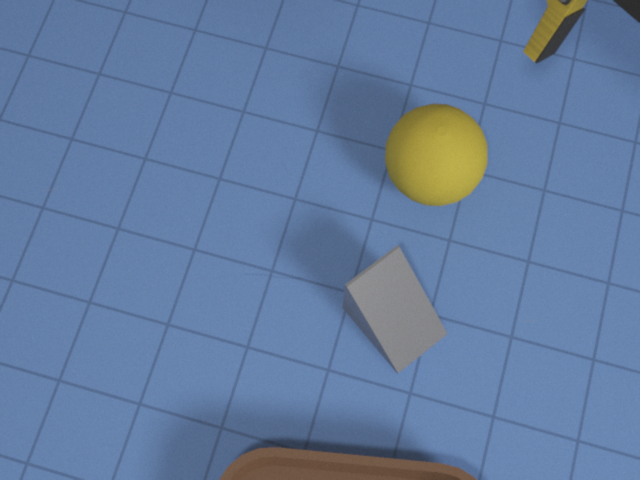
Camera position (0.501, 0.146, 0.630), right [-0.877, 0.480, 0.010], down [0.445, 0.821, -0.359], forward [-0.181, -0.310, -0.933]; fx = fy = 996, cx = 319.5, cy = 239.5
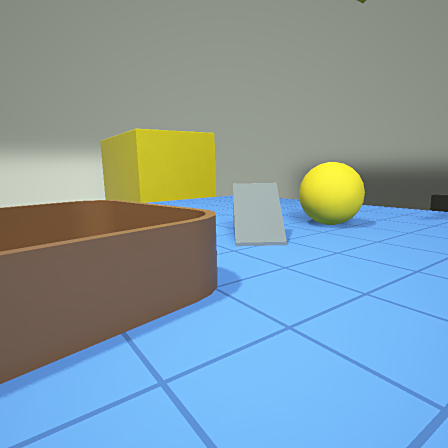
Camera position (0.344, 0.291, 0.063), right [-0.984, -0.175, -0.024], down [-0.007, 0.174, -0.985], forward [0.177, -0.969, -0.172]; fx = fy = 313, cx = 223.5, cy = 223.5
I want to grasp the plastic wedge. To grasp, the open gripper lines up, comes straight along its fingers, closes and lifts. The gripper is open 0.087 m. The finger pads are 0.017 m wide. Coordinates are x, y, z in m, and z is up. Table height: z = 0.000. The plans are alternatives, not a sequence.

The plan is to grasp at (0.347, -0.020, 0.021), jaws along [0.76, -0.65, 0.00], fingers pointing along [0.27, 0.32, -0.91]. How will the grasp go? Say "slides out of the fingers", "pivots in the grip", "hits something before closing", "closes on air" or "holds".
slides out of the fingers

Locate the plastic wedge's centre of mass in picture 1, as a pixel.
(388, 304)

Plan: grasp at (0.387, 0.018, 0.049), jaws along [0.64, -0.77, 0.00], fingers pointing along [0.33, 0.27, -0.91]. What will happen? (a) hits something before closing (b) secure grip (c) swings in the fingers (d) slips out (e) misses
e
